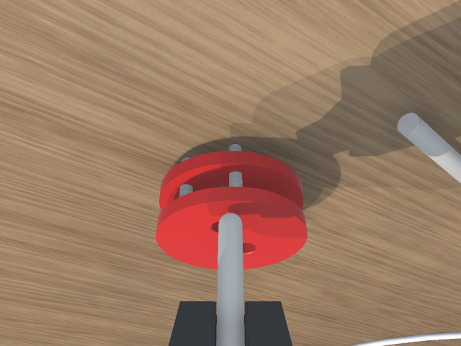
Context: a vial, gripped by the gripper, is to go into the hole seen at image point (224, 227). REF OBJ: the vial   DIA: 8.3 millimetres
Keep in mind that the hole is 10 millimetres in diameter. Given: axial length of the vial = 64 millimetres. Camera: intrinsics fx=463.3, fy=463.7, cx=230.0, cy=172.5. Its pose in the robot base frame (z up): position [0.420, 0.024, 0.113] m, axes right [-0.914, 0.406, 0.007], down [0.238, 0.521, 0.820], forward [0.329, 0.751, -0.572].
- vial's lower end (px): (230, 215)
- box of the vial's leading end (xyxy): [225, 212, 235, 218]
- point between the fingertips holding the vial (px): (230, 320)
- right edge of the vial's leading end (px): (235, 215)
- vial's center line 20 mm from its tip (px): (230, 265)
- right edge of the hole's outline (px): (237, 227)
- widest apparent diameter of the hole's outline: 26 px
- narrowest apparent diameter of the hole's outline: 12 px
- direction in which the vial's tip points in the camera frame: [0.00, -0.75, 0.66]
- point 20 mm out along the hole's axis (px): (224, 277)
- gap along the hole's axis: 2 mm
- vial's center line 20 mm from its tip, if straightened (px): (230, 268)
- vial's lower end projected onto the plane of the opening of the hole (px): (230, 209)

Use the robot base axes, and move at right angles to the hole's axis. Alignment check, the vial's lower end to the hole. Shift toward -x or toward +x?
+x

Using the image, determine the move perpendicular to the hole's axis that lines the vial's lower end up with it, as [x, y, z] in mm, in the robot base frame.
[7.7, 11.7, 0.0]

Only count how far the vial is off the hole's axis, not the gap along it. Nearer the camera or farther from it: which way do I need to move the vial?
Farther from it.

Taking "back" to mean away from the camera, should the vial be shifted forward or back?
back

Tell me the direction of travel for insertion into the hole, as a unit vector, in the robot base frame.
[0.00, 0.00, -1.00]

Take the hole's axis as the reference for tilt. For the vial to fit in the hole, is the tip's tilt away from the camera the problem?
Yes

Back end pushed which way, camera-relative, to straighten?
Away from the camera.
